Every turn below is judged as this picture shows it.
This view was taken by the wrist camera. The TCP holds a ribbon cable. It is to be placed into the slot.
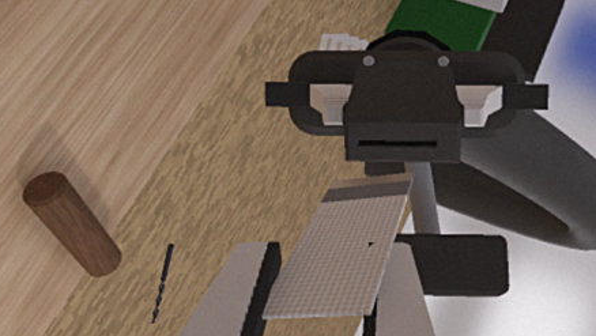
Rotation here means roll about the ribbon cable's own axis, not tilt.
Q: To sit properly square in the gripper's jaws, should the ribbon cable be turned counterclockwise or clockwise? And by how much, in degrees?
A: Clockwise, 13°

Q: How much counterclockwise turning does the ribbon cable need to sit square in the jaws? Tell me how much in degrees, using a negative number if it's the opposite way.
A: -13
